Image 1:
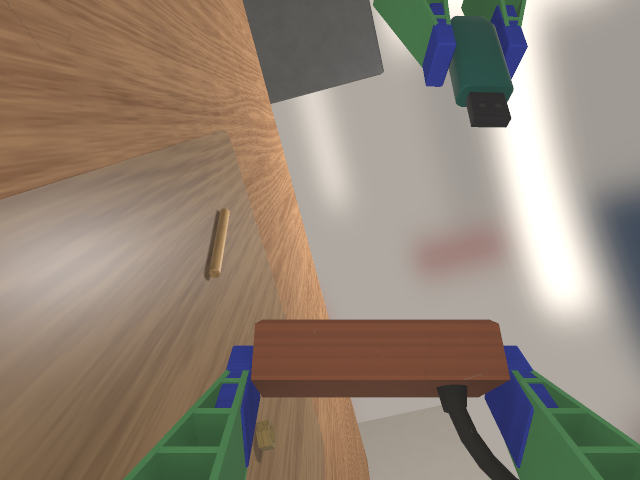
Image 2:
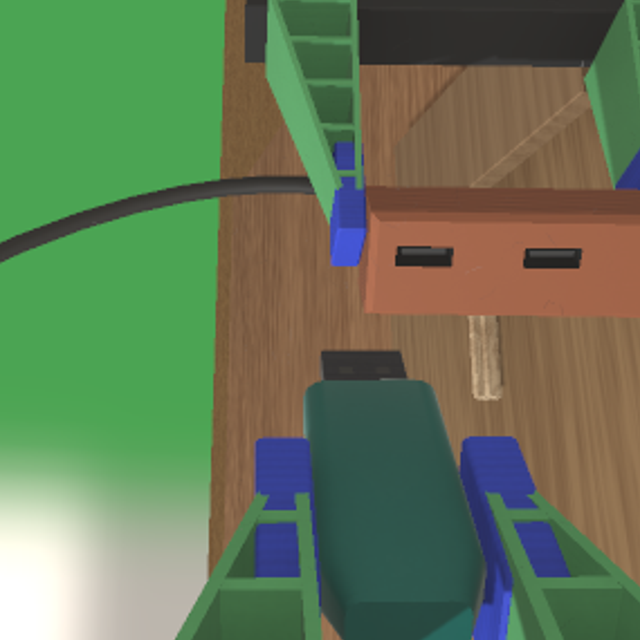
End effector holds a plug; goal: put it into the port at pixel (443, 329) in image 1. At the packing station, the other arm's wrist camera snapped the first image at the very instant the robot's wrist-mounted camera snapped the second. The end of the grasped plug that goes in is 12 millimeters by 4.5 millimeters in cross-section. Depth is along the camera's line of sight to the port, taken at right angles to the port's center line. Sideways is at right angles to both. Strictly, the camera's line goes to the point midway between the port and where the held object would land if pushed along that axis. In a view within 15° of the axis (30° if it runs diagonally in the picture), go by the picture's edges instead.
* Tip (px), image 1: (491, 123)
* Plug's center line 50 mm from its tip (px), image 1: (466, 26)
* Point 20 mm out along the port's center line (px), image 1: (434, 266)
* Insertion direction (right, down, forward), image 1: [0.00, 0.87, -0.49]
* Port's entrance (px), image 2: (424, 256)
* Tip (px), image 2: (360, 362)
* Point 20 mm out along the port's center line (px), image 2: (440, 301)
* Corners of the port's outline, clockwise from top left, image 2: (396, 246), (454, 247), (451, 267), (394, 266)
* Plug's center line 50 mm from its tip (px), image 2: (407, 620)
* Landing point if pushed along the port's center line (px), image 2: (329, 195)
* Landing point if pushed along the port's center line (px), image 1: (539, 312)
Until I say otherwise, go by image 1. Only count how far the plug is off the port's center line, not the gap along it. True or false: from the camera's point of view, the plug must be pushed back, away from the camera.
True
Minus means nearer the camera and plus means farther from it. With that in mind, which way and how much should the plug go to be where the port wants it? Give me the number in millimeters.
+5.4 mm
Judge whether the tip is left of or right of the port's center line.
Right
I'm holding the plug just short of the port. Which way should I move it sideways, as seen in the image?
Left.
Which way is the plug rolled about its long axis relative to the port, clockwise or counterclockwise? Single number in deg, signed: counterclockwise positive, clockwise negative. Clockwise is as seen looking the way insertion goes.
1.5
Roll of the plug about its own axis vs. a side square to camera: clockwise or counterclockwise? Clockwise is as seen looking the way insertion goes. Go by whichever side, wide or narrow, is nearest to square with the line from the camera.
Counterclockwise
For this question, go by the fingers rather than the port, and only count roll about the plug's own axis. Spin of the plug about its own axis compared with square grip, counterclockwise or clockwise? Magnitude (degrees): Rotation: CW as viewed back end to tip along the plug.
0.0°
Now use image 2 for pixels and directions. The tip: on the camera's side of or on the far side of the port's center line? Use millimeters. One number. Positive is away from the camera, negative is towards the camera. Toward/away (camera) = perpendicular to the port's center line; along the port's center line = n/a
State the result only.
-19.9
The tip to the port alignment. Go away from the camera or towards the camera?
Away
